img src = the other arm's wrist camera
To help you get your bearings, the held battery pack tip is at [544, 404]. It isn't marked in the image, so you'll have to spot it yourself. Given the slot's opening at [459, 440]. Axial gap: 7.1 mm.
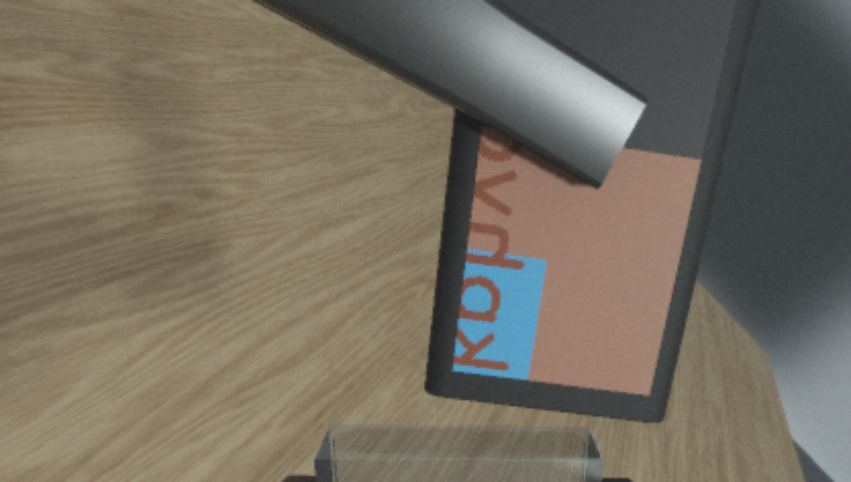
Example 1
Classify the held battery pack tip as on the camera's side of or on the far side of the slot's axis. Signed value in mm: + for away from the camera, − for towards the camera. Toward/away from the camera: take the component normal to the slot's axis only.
1.4
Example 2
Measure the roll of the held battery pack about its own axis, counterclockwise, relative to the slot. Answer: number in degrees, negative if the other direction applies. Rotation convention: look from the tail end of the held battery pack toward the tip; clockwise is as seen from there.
0
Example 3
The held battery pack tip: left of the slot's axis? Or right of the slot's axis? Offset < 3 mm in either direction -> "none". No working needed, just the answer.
right
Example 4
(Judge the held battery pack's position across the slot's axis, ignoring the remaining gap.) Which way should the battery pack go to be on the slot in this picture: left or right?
left
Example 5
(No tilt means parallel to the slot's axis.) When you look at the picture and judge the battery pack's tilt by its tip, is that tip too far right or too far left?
The tip is too far left.
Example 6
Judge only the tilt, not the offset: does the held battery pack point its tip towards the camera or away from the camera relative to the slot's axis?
towards
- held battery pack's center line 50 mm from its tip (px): [596, 97]
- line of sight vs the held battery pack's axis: 76°
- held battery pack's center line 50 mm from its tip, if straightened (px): [562, 92]
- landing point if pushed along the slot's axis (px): [542, 440]
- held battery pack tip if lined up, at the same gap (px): [460, 404]
